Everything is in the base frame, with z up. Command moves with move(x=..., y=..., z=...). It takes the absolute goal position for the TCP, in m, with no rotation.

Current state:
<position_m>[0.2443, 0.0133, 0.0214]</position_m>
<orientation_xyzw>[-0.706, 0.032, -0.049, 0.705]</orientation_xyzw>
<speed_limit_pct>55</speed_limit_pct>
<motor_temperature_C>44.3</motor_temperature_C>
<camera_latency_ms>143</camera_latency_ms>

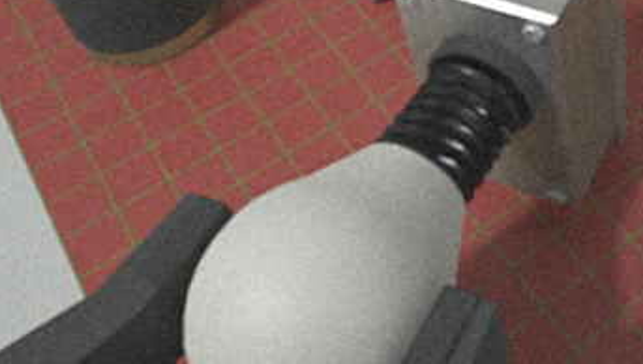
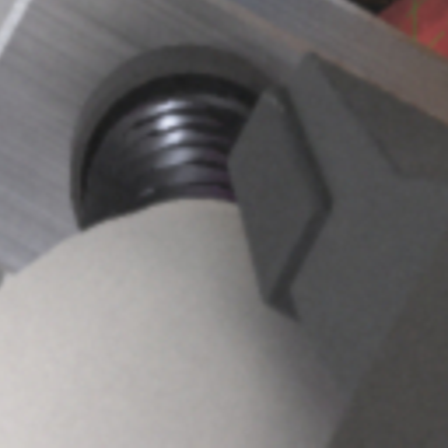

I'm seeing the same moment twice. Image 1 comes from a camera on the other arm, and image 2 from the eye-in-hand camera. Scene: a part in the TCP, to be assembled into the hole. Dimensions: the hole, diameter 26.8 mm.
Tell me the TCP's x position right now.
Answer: 0.2443 m
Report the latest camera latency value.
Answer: 143 ms
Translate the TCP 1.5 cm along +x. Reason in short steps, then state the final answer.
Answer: Now at [0.2443, 0.0133, 0.0214]
Move by [0.0150, 0.0000, 0.0000]
x: 0.2443 + 0.0150 = 0.2593
y: 0.0133 + 0.0000 = 0.0133
z: 0.0214 + 0.0000 = 0.0214
So: move(x=0.2593, y=0.0133, z=0.0214)
